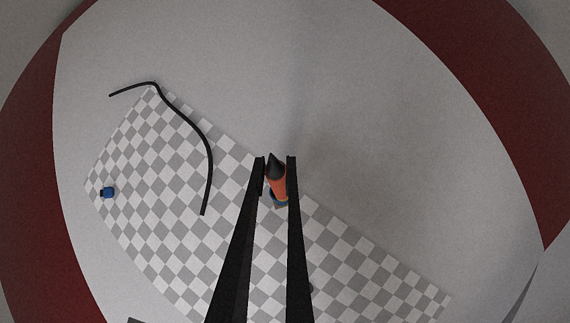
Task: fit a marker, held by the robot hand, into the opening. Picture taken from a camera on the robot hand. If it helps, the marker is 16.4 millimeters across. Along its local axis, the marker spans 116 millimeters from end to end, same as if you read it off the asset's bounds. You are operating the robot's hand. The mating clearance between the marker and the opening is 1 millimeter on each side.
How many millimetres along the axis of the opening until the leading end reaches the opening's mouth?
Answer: Can't tell exactly from nearly end-on: roughly 0 to 22 mm. A side view would settle it.
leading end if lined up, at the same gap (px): (278,191)
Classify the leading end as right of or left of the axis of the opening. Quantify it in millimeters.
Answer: right, 4.3 mm
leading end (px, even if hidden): (282,194)
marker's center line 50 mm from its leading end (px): (279,182)
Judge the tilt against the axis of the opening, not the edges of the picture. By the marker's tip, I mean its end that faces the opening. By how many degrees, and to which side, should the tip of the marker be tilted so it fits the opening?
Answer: 2° to the right
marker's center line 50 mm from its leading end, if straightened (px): (277,182)
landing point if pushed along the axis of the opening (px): (282,194)
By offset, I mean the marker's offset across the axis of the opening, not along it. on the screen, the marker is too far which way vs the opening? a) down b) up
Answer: a
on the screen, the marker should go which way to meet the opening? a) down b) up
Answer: b
